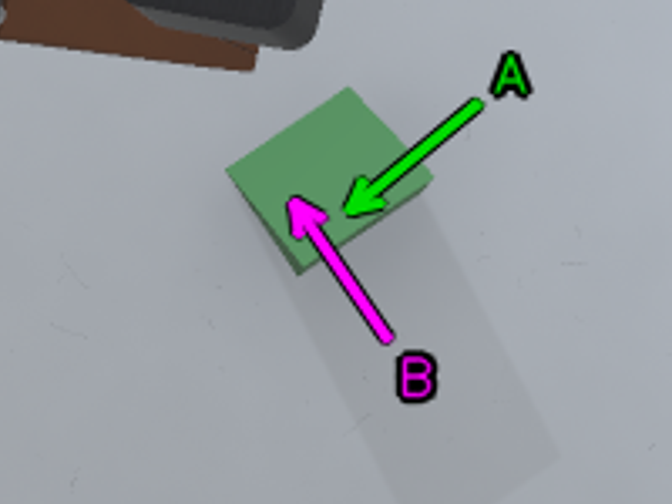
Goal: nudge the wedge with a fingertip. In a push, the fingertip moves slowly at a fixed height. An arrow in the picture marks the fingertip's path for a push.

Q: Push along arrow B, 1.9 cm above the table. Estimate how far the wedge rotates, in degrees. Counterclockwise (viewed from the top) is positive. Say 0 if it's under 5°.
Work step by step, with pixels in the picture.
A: The push goes from (387, 338) to (294, 203).
In the picture, it goes mostly up.
The center of mass is at (336, 192).
The push's line passes left of the center of mass.
Pushing up, left of the center of mass, turns it clockwise.
Answer: -56
